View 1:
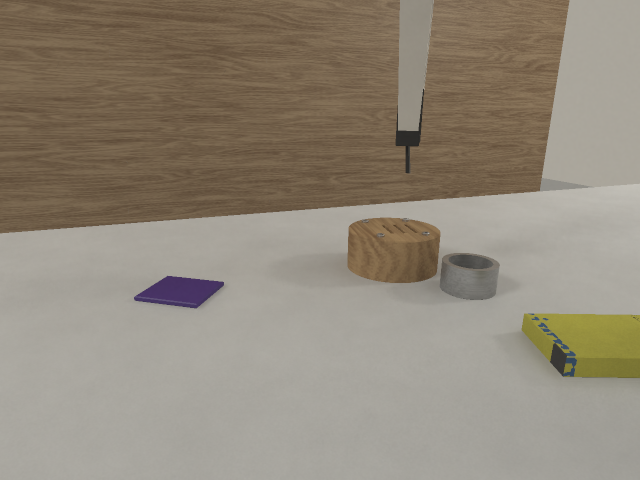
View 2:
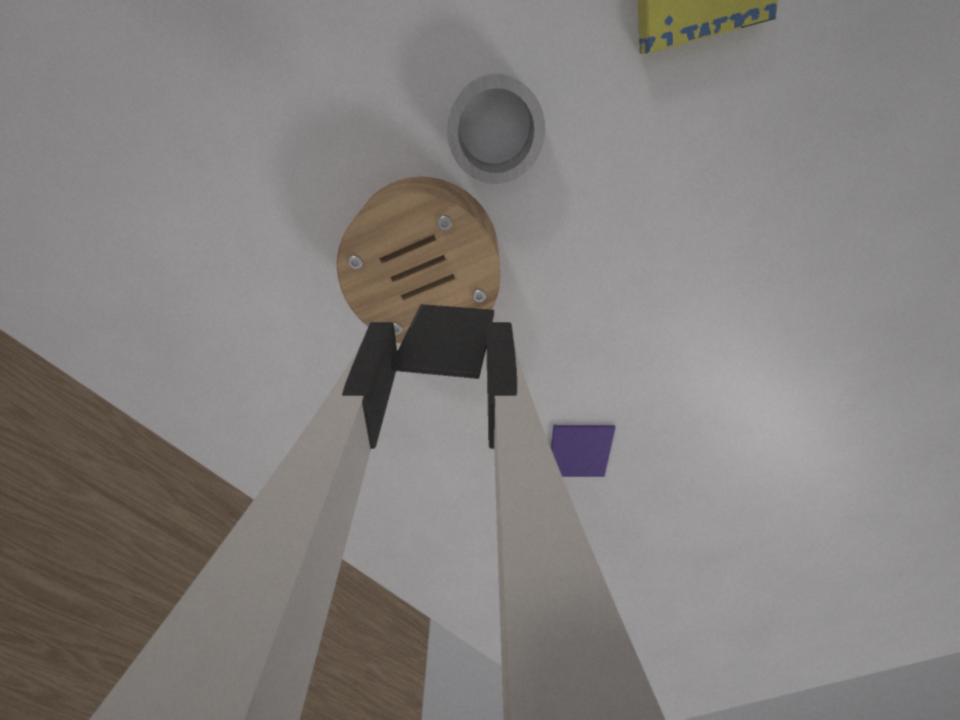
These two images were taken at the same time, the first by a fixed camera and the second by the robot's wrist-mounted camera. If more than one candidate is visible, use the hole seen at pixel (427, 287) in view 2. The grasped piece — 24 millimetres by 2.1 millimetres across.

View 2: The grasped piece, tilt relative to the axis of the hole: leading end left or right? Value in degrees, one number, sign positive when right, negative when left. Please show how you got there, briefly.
Leading end at (457, 309)
30 mm back along its center line: (436, 367)
If it were straight, that would be at (452, 361)
The difference has a component of 15.0 px left
At about 3.76 px/mm, that's 15.0 / 3.76 = 4.0 mm
Its back end leans asin(4.0 / 30) = 8° that way, so its leading end points right
Final answer: 8

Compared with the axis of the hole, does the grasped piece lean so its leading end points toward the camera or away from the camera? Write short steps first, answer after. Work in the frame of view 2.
If it were straight, the grasped piece would be seen about 27° from end-on
It's seen about 34° from end-on
Its back end leans 34 - 27 = 7° away from the camera, so its leading end points toward the camera
Final answer: Toward

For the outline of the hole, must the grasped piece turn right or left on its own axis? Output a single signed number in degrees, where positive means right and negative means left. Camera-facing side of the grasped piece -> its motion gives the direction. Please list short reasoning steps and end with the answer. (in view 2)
Across its leading end, its midline runs from (420, 306) to (494, 312)
Matched to the hole, that would run from (424, 319) to (491, 298)
So it's rolled about 23° right
Final answer: -23

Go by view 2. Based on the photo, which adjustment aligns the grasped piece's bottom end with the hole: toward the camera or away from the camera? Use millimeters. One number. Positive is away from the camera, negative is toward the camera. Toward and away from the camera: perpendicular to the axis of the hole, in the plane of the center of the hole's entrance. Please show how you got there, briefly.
View 2: leading end at (457, 309), hole at (427, 287)
View 1: leading end at (407, 173), hole at (388, 228)
Let g be the gap along the axis, d the offset away from view 2's camera, and s the offset to the right in view 2
s ≈ 11.8 mm
In view 2 it looks 4.4 mm out along the axis: 0.43 g + 0.9 d - 0.06 s = 4.4
In view 1 it looks 37.8 mm out along the axis: 0.97 g + 0.07 d - 0.25 s = 37.8
Solving: g = 43.1 mm, d = -14.9 mm
Final answer: 14.9

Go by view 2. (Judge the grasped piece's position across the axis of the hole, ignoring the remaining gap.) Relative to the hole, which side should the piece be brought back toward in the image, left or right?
Left

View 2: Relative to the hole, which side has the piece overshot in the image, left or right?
Right
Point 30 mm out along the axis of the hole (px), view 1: (390, 188)
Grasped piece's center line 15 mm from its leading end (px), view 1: (407, 150)
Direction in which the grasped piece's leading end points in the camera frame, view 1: [0.03, 0.99, 0.12]
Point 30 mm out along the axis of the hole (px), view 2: (419, 322)
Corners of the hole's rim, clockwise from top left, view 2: (400, 295), (452, 274), (455, 279), (403, 300)
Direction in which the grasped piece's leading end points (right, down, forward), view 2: [0.15, -0.61, 0.78]
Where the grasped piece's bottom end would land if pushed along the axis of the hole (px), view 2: (461, 259)
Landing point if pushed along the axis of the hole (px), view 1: (403, 235)
